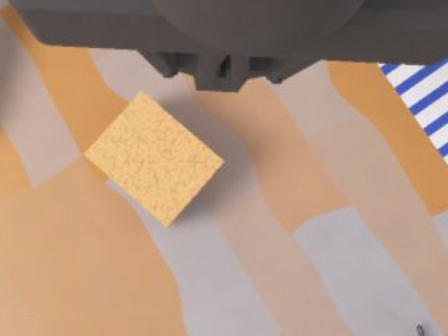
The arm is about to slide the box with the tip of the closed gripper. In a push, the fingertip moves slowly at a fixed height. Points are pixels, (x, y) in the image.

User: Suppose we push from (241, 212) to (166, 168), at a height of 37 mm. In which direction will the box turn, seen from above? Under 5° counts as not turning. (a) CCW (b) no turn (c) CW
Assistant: b
